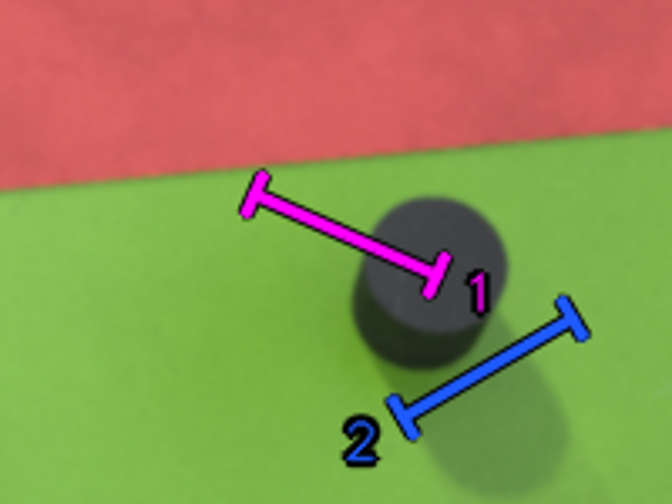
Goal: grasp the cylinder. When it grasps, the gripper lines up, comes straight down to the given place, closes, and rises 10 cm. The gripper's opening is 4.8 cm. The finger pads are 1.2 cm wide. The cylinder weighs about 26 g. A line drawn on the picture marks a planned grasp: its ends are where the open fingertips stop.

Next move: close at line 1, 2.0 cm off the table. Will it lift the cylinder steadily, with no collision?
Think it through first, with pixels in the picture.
Open fingertips: (254, 194) and (436, 275)
Way in: a finger hits the cylinder at (460, 240).
Answer: No.
